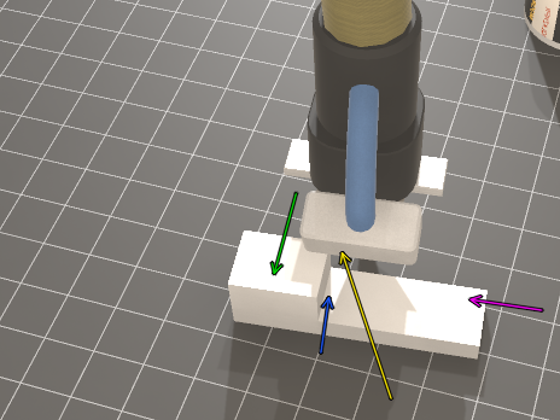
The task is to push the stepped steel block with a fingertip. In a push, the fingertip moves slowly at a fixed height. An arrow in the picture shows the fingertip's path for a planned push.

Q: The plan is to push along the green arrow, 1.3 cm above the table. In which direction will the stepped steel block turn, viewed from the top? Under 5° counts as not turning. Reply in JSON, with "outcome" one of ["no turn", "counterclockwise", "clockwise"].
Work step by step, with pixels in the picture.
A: The push goes from [296, 193] to [274, 273].
In the picture, it goes mostly down.
The center of mass is at [330, 294].
The push's line passes left of the center of mass.
Pushing down, left of the center of mass, turns it counterclockwise.
Answer: {"outcome": "counterclockwise"}
